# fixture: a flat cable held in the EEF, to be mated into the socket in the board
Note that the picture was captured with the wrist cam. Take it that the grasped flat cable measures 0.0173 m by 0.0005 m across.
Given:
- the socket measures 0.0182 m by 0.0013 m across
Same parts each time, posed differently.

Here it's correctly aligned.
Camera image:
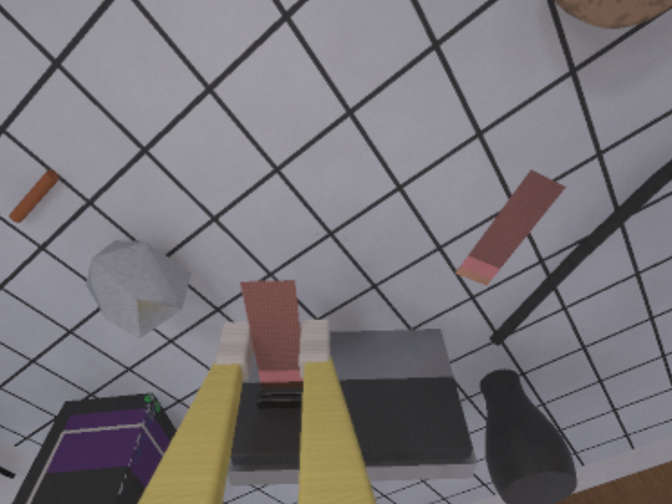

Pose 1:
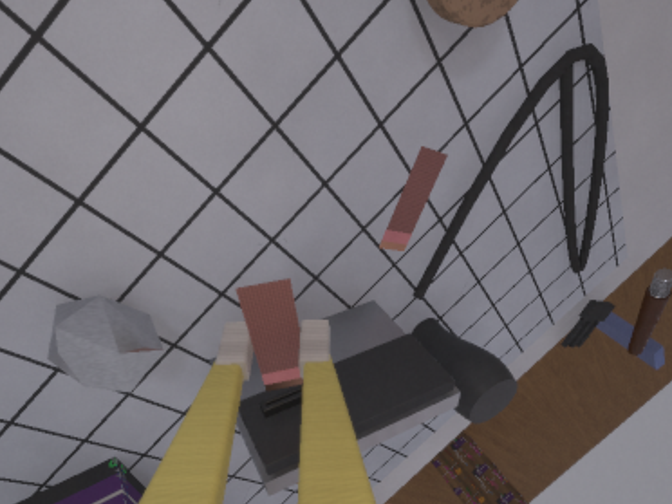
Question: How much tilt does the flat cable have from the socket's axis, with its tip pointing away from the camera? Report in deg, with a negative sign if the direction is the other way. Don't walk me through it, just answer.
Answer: 1
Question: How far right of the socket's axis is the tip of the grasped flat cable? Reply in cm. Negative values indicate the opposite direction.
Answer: 0.15
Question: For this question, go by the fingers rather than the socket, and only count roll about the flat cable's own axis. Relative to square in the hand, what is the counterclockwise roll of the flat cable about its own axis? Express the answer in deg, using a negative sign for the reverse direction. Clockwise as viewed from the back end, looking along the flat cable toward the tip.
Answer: 10
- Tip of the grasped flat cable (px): (288, 386)
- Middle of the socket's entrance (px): (286, 396)
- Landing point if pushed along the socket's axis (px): (291, 406)
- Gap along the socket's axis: 1.23 cm

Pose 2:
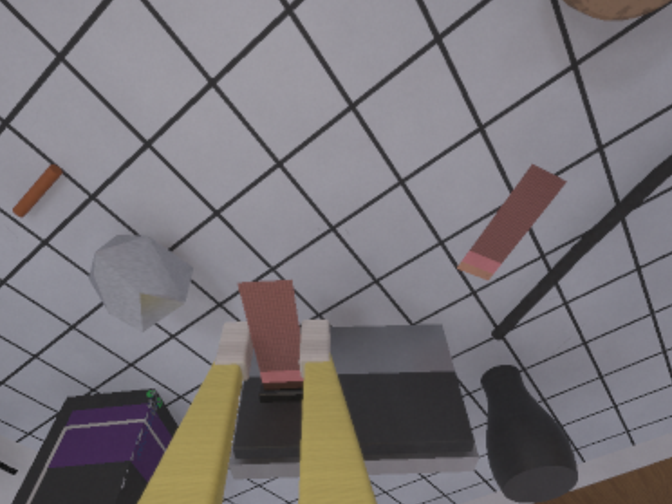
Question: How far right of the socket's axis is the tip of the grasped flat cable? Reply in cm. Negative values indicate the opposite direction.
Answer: -0.03
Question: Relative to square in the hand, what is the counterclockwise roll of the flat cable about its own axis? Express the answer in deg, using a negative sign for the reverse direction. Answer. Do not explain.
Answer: 0
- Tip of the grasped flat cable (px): (286, 388)
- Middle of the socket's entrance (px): (287, 388)
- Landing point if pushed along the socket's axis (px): (286, 392)
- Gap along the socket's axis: 0.26 cm

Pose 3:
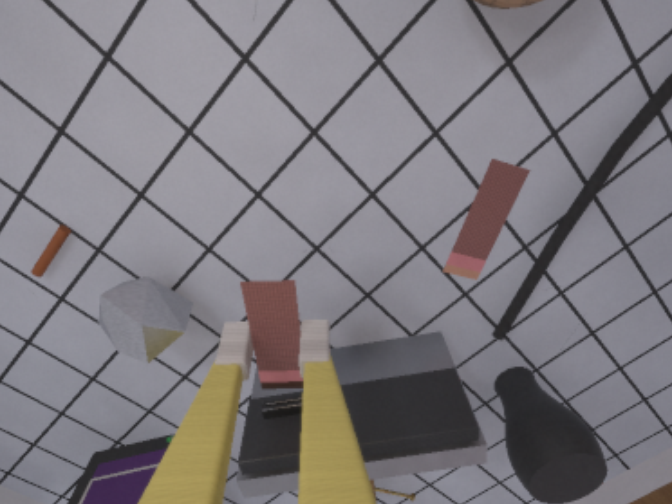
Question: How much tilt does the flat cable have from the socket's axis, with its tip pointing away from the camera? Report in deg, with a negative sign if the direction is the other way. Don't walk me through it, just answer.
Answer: 11
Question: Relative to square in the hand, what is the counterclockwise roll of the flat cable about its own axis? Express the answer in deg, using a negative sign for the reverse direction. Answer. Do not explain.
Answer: 0
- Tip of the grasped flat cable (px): (284, 388)
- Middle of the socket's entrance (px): (288, 401)
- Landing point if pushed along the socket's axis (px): (289, 404)
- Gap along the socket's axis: 0.90 cm

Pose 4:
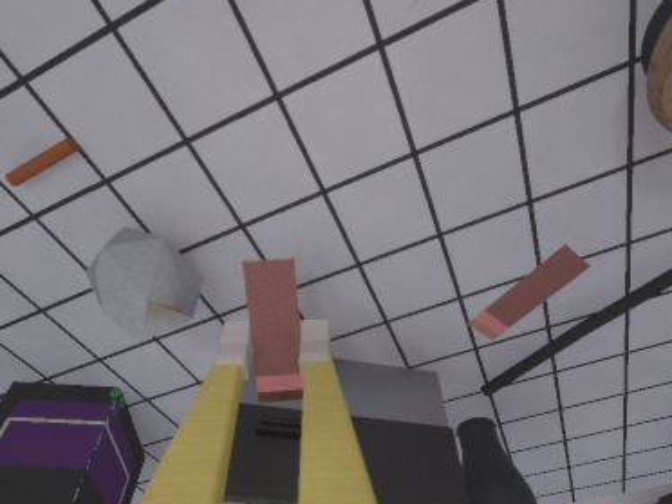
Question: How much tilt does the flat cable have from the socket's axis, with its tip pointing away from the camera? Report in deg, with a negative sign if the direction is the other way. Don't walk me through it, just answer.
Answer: -27
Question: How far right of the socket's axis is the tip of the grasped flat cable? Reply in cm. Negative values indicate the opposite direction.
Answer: -0.34
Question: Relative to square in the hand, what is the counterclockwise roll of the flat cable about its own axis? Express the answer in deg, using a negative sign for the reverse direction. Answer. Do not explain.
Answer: 3
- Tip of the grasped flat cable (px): (282, 400)
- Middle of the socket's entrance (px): (287, 424)
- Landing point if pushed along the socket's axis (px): (279, 415)
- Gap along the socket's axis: 0.94 cm

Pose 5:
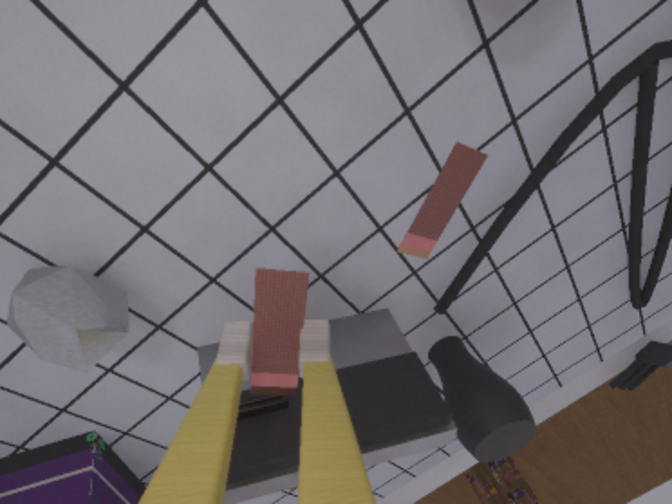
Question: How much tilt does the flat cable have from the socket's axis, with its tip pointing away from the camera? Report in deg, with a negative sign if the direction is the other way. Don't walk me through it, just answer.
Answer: -11
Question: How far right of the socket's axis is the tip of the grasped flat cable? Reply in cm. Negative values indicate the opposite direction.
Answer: 0.62
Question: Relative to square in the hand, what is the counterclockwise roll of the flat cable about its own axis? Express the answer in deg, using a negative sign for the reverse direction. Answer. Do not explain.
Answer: 5
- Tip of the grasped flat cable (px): (273, 394)
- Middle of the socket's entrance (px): (258, 401)
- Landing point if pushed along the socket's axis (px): (274, 397)
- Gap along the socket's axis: 0.19 cm

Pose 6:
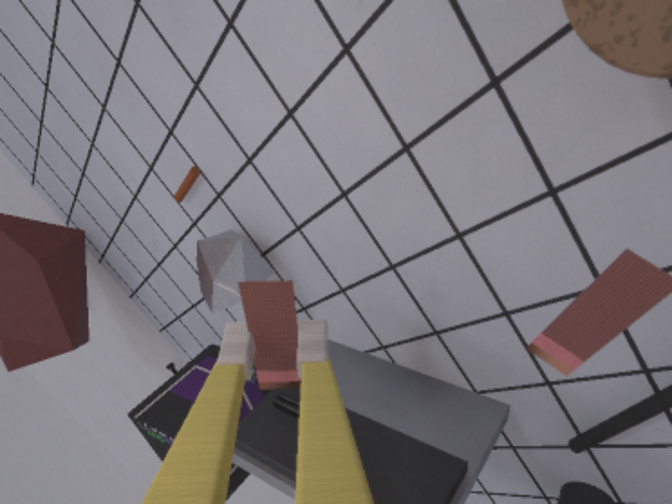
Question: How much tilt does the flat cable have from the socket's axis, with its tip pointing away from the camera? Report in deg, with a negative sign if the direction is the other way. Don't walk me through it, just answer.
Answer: 4
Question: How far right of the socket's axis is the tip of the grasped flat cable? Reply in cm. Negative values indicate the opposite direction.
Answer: -0.32
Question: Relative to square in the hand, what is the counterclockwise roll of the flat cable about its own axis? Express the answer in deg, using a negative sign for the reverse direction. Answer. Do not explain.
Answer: 0
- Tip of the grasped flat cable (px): (282, 388)
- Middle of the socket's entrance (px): (295, 404)
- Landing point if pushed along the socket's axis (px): (289, 410)
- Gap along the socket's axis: 1.34 cm
